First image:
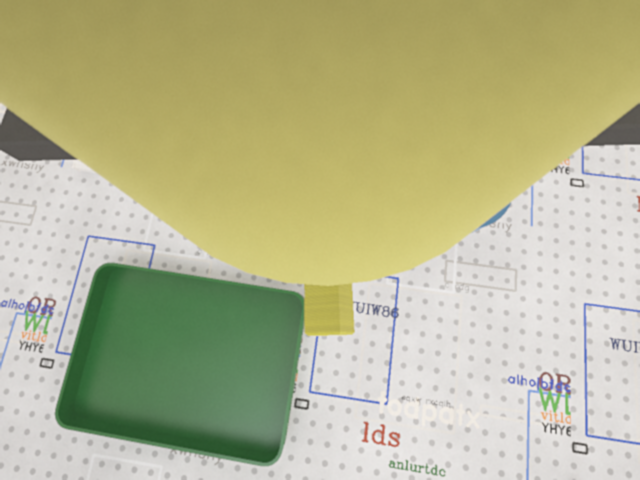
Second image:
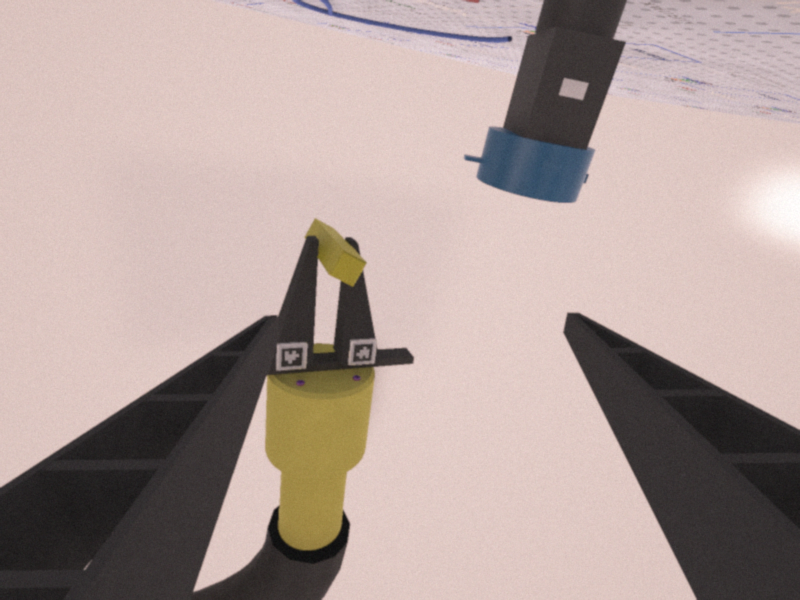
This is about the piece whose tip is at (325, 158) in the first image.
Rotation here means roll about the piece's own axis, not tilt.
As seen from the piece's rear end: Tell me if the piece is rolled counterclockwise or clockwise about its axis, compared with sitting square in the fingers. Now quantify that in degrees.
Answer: 25 deg counterclockwise
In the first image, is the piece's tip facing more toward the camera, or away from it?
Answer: Away
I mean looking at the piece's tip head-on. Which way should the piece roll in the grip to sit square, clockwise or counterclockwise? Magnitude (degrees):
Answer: 25 deg counterclockwise
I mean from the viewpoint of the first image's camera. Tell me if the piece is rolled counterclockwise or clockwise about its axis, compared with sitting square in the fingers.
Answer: Counterclockwise
